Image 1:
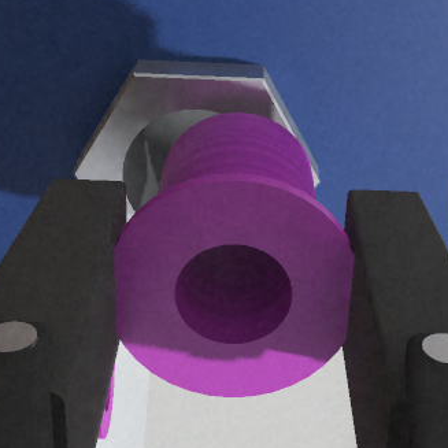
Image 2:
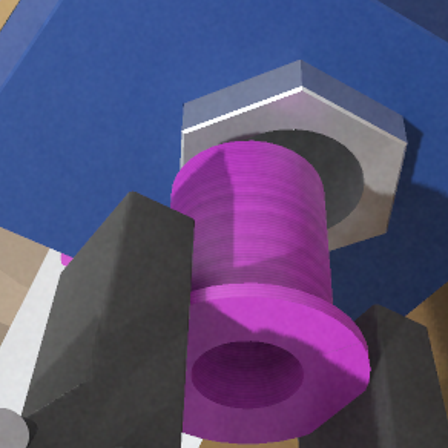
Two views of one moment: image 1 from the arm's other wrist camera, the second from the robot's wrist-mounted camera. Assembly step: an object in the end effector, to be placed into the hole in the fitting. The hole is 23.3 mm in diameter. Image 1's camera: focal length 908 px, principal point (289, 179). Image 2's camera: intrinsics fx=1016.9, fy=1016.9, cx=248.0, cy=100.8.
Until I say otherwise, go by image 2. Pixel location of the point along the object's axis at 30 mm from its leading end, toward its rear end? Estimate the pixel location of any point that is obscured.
(247, 365)
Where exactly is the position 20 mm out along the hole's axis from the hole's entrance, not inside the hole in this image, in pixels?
(293, 286)
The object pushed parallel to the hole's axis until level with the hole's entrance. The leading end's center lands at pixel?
(247, 175)
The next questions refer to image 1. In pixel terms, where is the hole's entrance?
(196, 178)
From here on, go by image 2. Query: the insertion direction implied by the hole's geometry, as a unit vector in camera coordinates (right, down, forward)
[0.00, -0.64, 0.77]
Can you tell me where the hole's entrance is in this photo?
(288, 185)
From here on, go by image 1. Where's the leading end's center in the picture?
(237, 182)
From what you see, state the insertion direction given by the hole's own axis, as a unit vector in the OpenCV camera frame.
[-0.03, -0.43, 0.90]
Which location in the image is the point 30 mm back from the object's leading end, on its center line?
(233, 288)
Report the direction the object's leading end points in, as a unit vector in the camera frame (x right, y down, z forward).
[-0.03, -0.43, 0.90]
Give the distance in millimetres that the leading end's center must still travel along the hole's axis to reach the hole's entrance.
5 mm
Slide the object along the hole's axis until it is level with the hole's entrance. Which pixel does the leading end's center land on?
(238, 169)
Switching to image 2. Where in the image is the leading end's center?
(247, 197)
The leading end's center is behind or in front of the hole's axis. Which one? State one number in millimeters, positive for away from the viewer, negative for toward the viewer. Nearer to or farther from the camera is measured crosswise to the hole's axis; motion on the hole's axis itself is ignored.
-2
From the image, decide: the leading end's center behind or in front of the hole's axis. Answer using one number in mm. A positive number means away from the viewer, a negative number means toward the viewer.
-2
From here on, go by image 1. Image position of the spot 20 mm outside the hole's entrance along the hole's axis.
(188, 240)
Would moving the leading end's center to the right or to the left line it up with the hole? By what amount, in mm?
left, 6 mm
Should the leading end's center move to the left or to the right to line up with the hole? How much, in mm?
left, 6 mm
